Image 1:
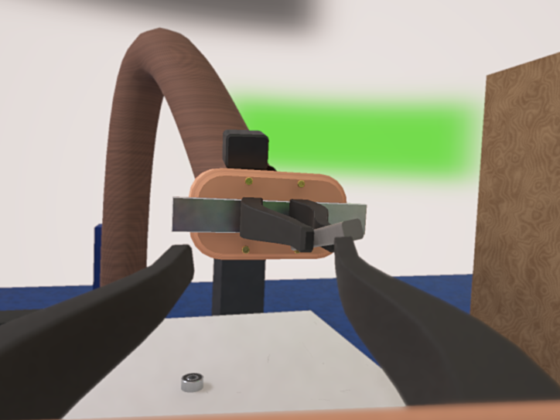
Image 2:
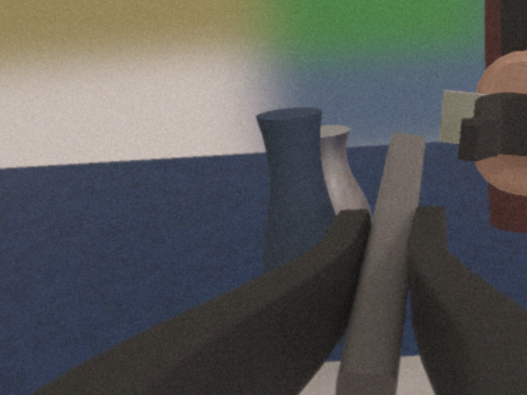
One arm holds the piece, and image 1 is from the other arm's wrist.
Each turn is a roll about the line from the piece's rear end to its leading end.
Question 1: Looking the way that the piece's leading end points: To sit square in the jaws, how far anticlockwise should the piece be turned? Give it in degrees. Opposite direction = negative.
12

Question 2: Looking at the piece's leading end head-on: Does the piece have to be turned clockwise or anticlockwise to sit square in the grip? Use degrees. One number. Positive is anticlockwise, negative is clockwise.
-12

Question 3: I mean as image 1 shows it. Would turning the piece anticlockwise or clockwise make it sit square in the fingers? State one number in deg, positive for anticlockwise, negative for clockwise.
-12

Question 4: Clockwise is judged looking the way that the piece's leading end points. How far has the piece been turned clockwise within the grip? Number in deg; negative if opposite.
12
